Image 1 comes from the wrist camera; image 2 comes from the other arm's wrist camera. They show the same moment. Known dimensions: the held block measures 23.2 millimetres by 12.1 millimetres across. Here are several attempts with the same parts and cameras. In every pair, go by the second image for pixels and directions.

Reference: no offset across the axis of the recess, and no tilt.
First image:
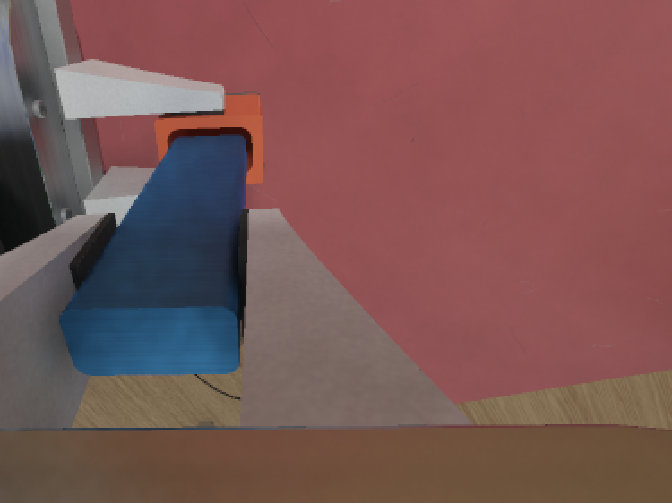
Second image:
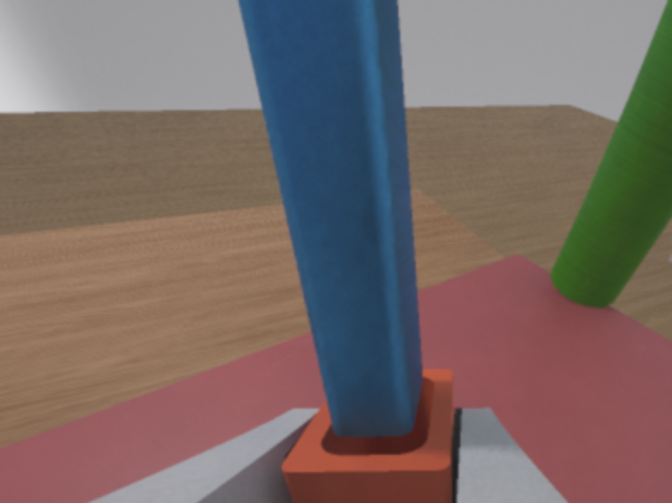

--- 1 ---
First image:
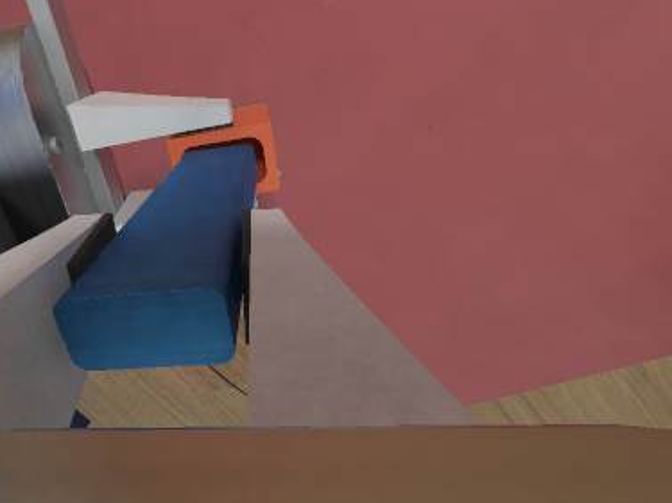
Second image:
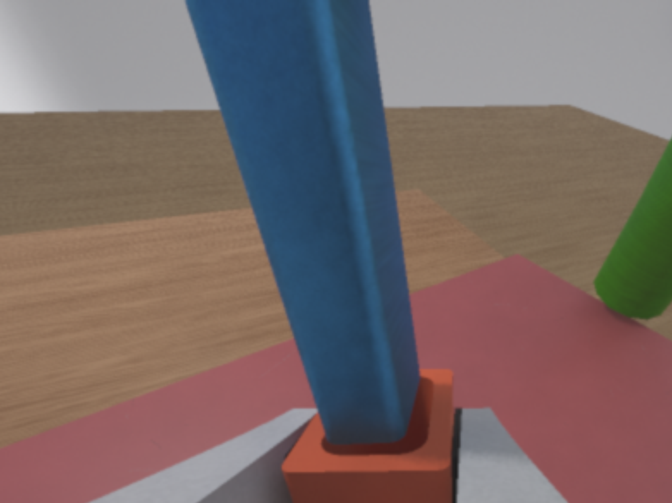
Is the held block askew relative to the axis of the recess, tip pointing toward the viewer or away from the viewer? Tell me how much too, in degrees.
away, 2°

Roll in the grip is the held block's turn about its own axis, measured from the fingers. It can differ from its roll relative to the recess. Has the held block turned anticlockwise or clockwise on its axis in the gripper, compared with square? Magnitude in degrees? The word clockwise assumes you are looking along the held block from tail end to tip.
anticlockwise, 6°

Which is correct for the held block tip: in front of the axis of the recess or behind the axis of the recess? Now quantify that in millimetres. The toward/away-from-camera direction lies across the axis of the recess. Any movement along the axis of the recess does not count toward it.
in front, 0.7 mm

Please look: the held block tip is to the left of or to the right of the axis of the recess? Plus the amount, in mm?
left, 0.9 mm

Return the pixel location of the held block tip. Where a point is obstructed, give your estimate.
(379, 402)

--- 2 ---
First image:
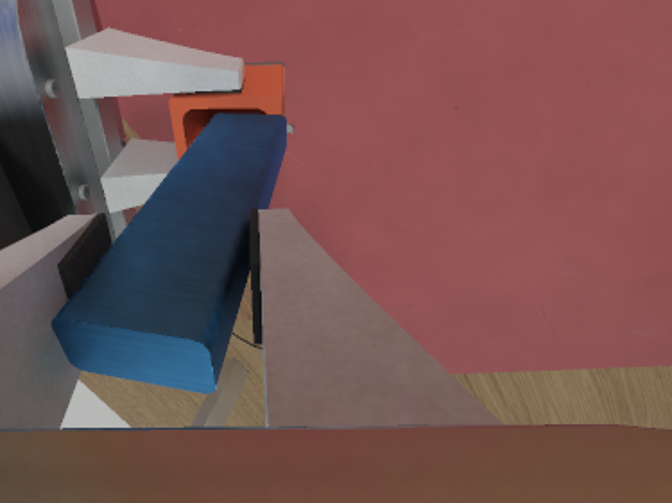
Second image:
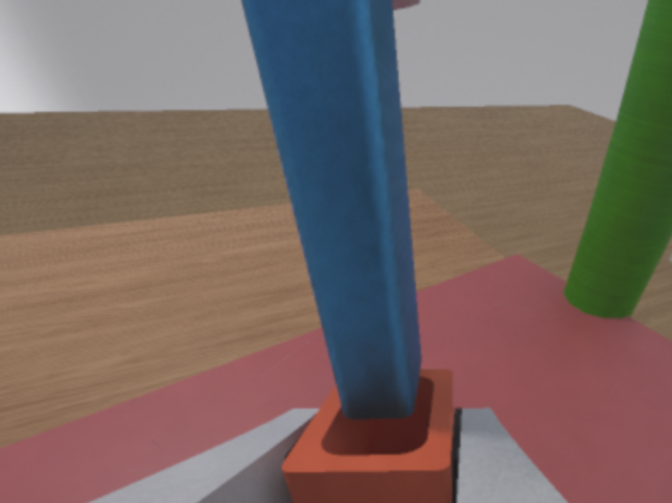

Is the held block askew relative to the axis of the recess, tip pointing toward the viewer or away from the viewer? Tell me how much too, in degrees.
away, 5°

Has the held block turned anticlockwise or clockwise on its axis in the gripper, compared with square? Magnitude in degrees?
0°

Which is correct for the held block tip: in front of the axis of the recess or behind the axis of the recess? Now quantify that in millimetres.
behind, 7.6 mm

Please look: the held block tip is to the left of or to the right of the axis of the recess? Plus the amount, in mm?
right, 0.8 mm

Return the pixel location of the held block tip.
(386, 383)

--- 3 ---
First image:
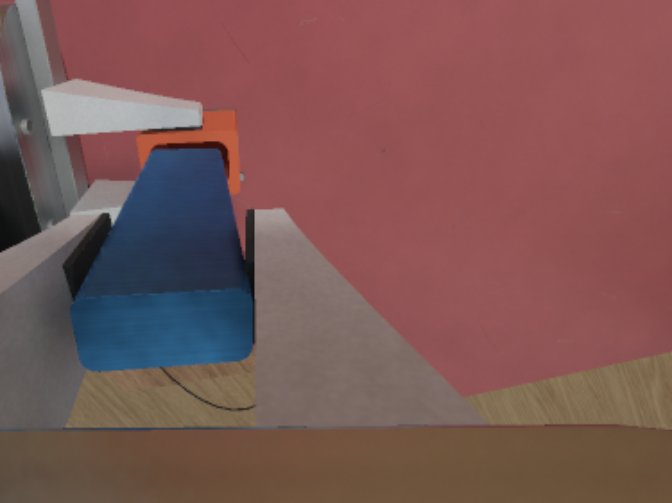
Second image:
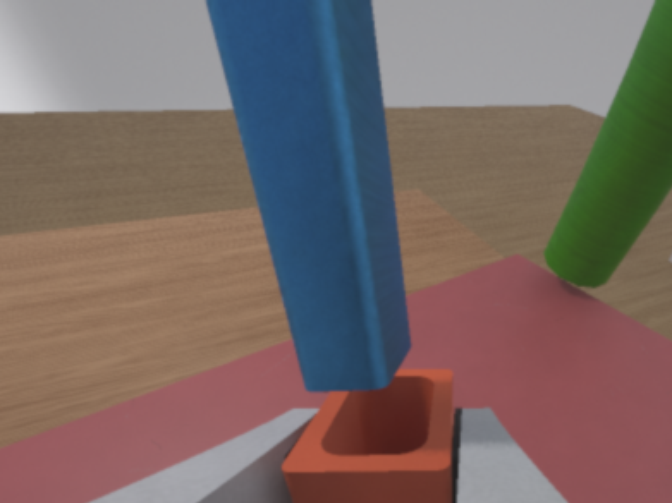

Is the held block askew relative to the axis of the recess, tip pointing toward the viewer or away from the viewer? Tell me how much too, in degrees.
toward, 5°

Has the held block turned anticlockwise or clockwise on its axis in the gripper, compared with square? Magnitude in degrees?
clockwise, 2°

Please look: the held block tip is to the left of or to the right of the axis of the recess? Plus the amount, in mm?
left, 2.2 mm

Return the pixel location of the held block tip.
(366, 364)

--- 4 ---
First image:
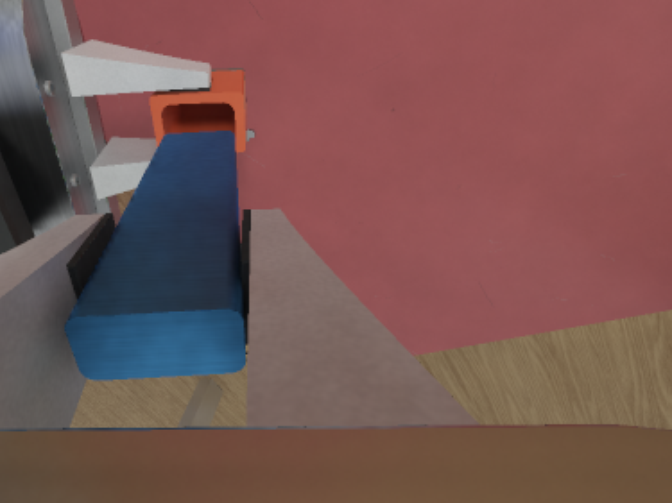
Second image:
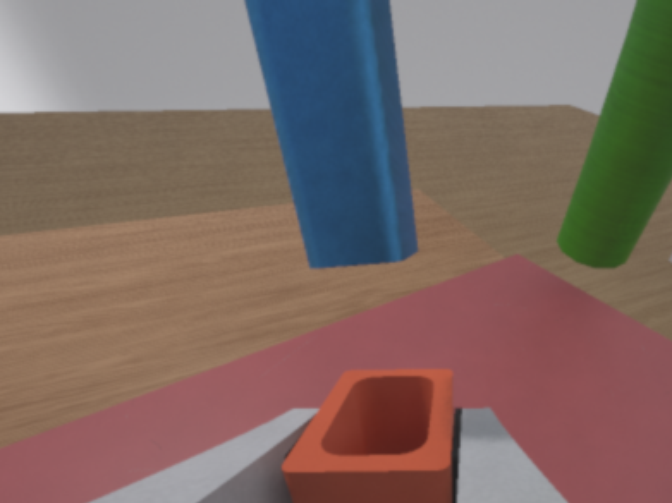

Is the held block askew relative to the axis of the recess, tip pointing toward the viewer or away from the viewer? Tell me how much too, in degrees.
toward, 4°

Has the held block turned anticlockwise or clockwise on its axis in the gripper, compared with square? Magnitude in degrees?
0°

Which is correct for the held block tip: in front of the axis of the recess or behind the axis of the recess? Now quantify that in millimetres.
behind, 2.9 mm

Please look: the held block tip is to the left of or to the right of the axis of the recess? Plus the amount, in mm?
right, 1.0 mm

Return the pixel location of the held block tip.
(372, 258)

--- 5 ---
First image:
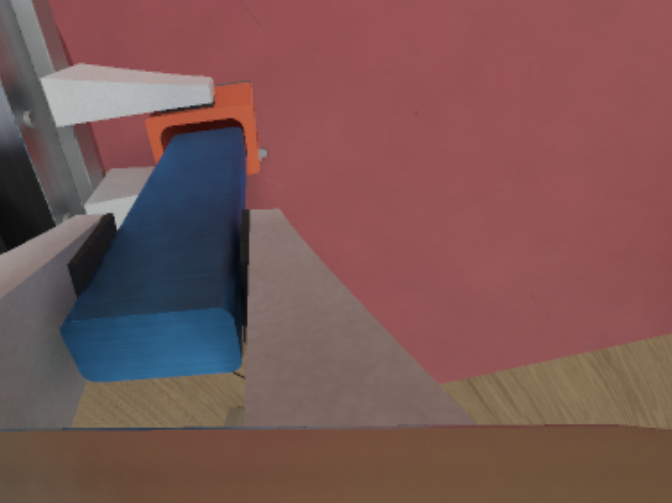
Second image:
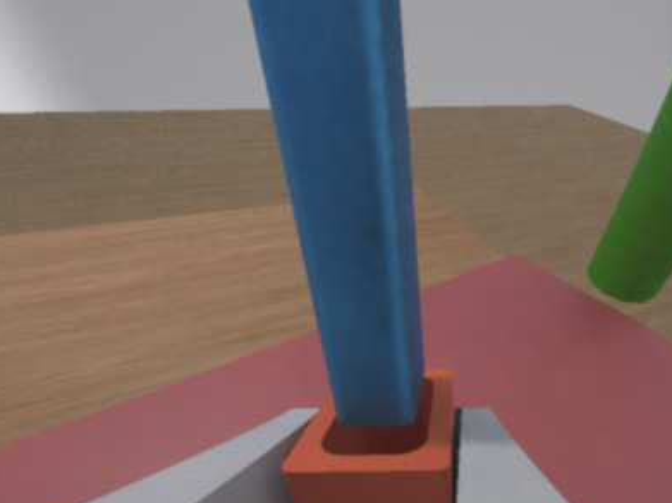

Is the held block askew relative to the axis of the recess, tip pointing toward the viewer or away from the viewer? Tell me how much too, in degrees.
0°

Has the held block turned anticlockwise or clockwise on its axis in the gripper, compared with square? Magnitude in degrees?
anticlockwise, 5°

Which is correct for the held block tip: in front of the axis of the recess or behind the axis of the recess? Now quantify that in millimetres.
behind, 1.8 mm

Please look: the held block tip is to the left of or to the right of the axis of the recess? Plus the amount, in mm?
right, 0.6 mm

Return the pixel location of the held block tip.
(387, 391)
